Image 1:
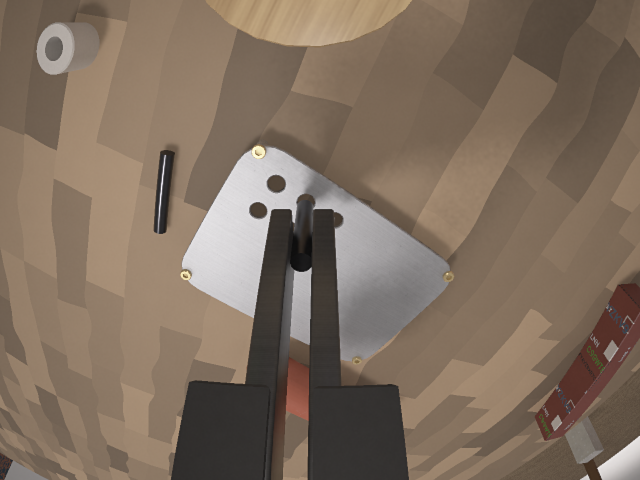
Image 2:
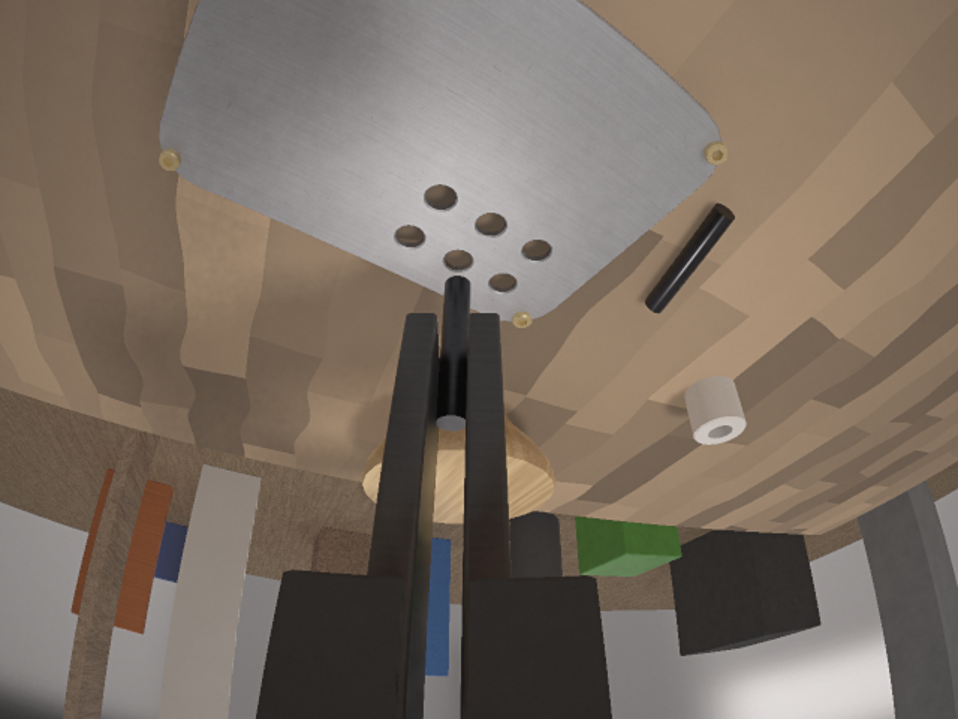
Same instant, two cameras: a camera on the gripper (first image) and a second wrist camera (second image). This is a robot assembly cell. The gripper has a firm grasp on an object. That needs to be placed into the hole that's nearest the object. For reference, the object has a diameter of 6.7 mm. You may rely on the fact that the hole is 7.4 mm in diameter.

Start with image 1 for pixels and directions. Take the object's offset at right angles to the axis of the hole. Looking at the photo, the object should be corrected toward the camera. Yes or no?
No

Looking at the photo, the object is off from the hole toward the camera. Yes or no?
Yes

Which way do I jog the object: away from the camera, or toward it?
away
